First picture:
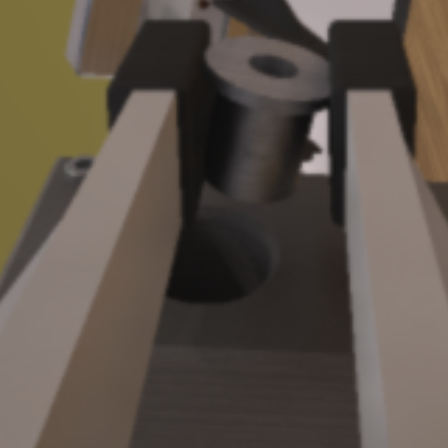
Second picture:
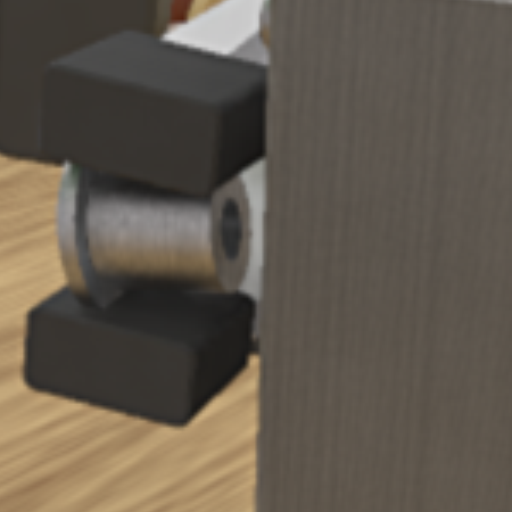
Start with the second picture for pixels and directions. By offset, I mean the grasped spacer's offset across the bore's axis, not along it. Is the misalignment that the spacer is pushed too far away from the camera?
No

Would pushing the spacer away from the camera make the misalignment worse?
No

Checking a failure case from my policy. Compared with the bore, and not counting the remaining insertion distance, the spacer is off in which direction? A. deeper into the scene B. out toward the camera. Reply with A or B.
B

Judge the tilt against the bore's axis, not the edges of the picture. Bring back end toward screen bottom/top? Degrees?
Toward screen top, 7°

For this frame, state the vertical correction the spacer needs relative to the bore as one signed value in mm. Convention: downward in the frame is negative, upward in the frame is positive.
+6 mm

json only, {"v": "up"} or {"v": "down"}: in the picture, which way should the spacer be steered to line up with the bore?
{"v": "up"}

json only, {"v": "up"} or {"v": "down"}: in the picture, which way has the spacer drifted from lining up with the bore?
{"v": "down"}
